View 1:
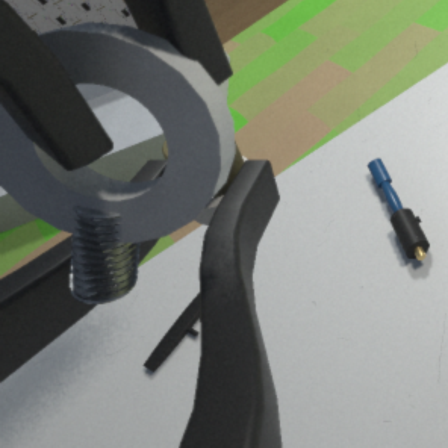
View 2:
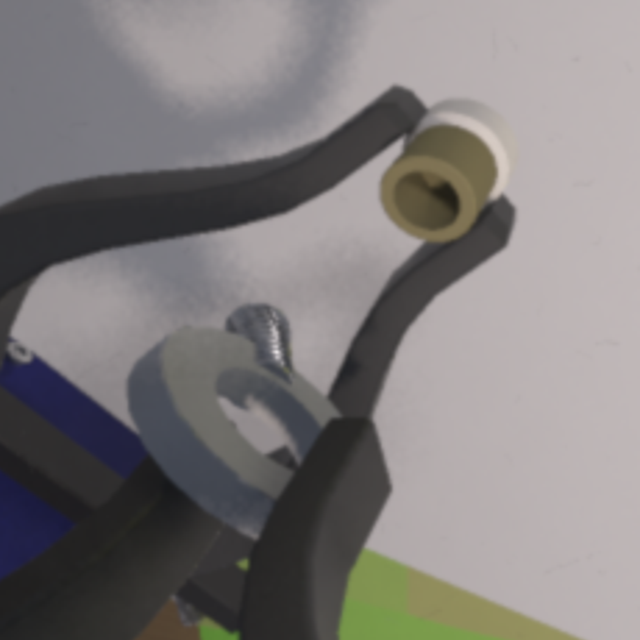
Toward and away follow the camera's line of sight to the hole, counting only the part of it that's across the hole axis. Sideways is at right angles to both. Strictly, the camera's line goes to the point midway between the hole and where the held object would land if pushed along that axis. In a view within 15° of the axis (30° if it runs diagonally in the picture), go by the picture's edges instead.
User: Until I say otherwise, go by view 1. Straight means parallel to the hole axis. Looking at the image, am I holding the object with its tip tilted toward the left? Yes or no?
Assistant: Yes
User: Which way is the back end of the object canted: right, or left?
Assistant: It's canted right.
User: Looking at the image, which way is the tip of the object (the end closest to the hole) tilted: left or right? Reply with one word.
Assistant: left
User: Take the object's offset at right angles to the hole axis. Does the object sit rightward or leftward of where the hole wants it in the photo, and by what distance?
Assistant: Leftward, 27.3 mm
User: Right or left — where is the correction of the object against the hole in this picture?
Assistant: Right
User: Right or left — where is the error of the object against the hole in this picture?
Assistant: Left
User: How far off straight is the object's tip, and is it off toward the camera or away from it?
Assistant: 4°, toward the camera
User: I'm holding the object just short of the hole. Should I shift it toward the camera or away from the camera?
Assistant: I should shift it away from the camera.
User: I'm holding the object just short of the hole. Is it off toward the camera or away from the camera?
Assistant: It's off toward the camera.
